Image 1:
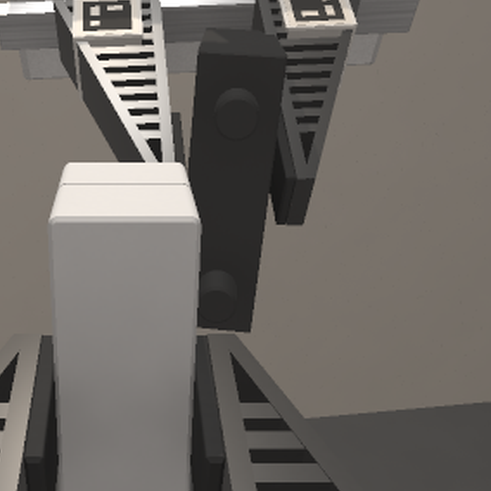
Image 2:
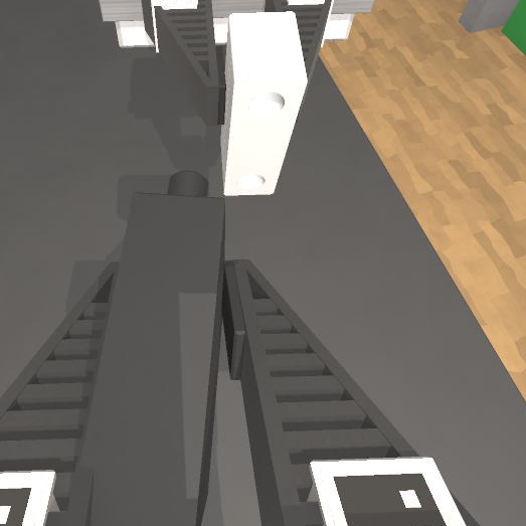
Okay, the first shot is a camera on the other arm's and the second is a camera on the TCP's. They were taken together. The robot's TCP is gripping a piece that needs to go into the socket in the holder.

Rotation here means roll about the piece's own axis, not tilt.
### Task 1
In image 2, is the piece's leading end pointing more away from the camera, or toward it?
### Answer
away

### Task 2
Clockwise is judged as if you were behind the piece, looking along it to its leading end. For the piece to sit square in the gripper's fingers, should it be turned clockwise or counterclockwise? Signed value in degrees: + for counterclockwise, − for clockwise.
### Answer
-5.1

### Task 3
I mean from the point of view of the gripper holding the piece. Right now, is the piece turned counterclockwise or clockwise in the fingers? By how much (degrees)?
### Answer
counterclockwise, 5.1 deg

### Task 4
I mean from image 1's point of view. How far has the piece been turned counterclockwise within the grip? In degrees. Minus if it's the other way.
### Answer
-5.1

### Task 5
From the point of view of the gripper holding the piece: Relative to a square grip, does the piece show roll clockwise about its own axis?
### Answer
no

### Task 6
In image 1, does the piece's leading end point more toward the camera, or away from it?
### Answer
toward
